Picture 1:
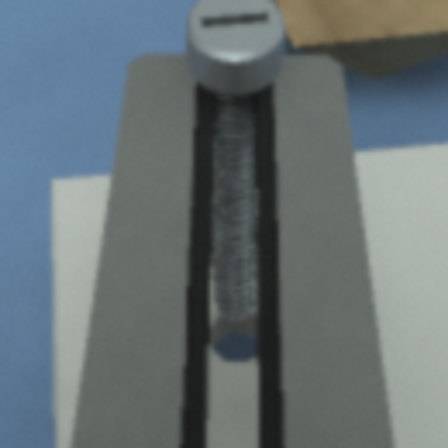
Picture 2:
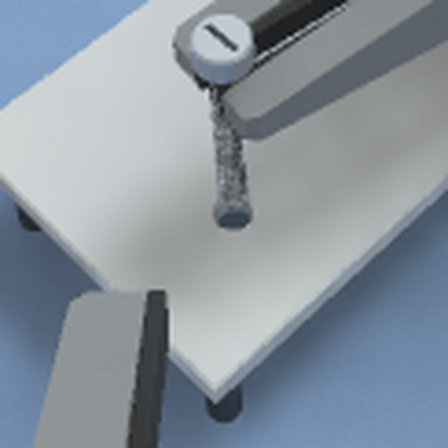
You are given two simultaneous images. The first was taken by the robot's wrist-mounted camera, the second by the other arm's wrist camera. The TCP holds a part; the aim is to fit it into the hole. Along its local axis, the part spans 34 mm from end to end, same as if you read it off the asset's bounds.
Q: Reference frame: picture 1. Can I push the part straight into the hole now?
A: Yes. It's lined up and straight, so slide it straight in.
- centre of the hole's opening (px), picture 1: (237, 332)
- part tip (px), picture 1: (235, 300)
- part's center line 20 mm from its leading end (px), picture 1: (235, 145)
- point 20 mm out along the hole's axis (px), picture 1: (238, 183)
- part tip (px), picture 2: (233, 195)
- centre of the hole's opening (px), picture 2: (234, 211)
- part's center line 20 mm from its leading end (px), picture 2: (226, 106)
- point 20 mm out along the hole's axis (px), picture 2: (227, 125)
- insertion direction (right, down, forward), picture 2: [0.02, 0.71, 0.71]
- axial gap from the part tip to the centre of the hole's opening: 4.5 mm
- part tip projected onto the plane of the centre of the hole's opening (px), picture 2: (234, 213)
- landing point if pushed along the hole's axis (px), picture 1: (234, 331)
